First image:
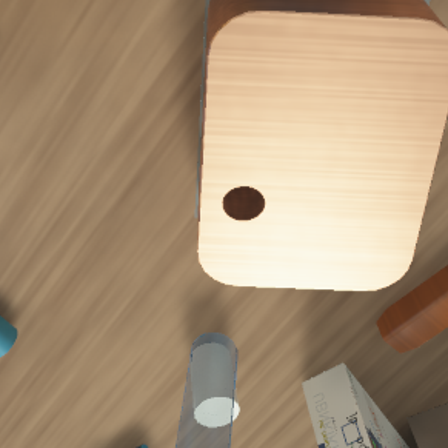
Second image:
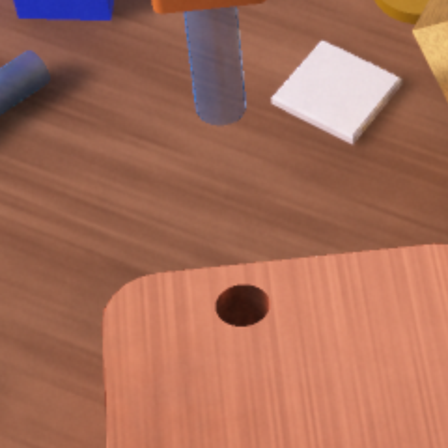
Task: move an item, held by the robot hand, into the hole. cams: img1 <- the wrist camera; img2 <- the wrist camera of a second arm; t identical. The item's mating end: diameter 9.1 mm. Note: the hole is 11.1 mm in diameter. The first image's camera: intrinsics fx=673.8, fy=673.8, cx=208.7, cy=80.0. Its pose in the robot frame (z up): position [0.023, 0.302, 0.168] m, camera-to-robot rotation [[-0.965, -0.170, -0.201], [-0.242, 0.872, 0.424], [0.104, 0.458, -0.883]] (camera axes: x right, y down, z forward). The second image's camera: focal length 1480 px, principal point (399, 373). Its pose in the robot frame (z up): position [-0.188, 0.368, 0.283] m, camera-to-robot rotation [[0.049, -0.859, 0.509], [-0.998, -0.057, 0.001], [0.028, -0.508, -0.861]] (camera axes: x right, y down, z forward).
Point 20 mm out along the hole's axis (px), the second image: (235, 239)
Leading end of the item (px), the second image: (221, 111)
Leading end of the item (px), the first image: (215, 347)
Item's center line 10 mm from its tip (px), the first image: (209, 391)
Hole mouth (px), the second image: (242, 305)
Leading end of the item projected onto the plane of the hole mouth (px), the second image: (240, 277)
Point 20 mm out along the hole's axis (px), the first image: (247, 257)
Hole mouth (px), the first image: (243, 203)
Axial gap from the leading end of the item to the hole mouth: 46.1 mm
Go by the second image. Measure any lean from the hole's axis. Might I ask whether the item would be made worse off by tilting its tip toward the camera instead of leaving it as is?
Yes
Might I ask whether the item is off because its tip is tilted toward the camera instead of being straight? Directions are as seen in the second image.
Yes
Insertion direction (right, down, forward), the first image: [0.00, -0.46, 0.89]
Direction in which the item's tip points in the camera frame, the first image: [0.10, -0.44, 0.89]
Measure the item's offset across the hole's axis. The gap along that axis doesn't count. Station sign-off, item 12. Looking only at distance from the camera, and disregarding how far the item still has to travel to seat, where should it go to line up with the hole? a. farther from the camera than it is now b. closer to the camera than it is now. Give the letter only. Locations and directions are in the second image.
b
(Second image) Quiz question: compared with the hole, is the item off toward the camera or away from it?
Away from it
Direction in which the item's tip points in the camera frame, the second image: [0.00, 0.68, 0.74]
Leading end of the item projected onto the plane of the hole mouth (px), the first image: (214, 202)
